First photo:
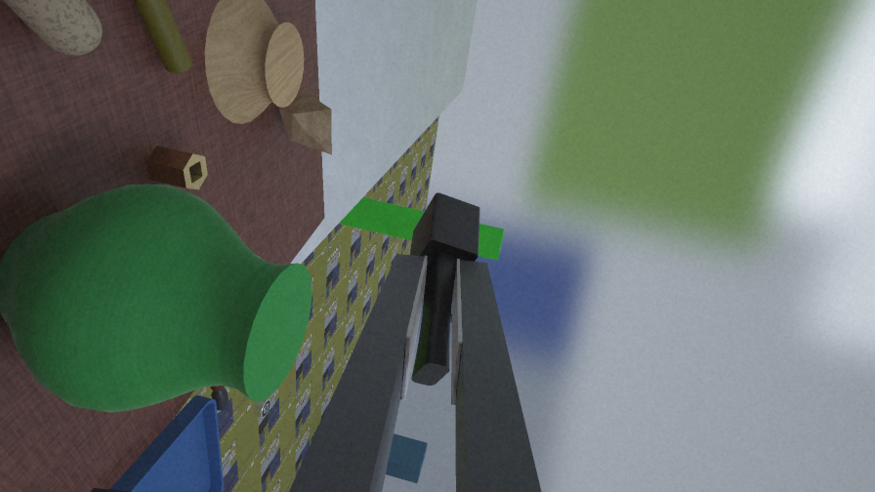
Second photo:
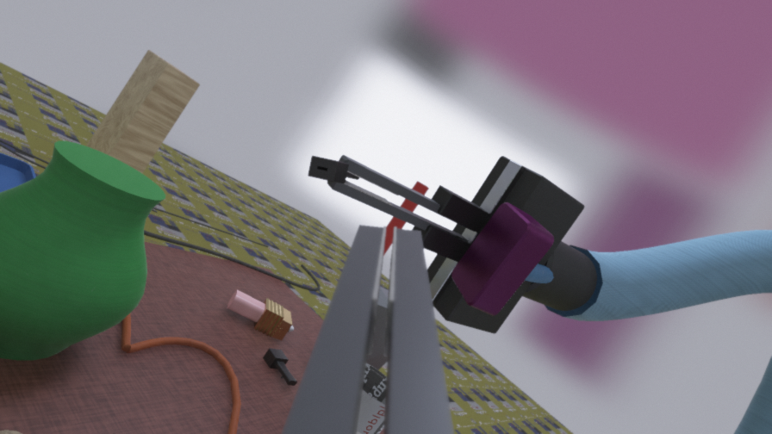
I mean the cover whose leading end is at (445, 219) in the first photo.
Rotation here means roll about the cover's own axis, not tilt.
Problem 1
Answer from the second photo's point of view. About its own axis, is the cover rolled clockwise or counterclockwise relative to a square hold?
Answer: Counterclockwise
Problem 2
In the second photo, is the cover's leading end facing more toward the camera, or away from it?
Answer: Toward
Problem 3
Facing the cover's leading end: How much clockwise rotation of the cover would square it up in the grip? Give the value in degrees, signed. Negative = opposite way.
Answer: 20
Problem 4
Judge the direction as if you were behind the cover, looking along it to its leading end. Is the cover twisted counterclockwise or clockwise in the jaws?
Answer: Clockwise
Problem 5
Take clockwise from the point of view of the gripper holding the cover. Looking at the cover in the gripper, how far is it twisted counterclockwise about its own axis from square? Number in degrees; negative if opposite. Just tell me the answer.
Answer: -20
